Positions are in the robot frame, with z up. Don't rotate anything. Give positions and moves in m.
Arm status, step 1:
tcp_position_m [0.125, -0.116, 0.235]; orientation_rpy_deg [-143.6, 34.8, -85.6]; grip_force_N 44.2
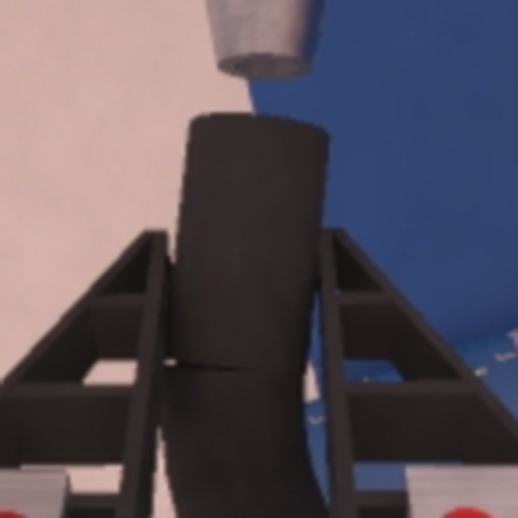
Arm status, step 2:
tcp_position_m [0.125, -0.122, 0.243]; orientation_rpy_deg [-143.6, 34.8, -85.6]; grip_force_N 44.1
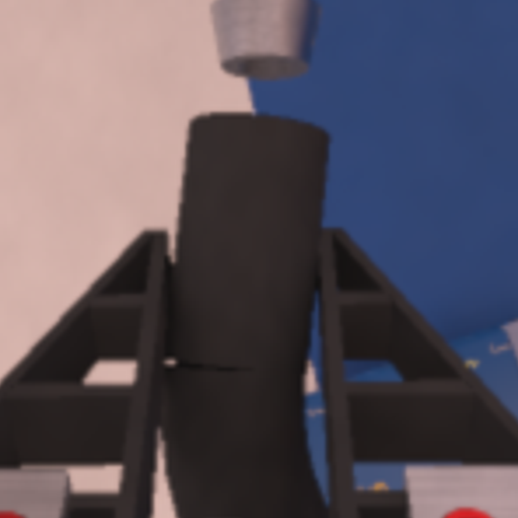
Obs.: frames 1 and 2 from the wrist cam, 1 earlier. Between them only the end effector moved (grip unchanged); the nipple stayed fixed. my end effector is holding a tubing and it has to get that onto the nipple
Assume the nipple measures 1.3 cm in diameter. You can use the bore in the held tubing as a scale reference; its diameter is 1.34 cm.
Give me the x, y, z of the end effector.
[0.125, -0.122, 0.243]
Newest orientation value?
[-143.6, 34.8, -85.6]
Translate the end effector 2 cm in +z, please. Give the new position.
[0.125, -0.122, 0.263]
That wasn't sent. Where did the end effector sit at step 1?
[0.125, -0.116, 0.235]
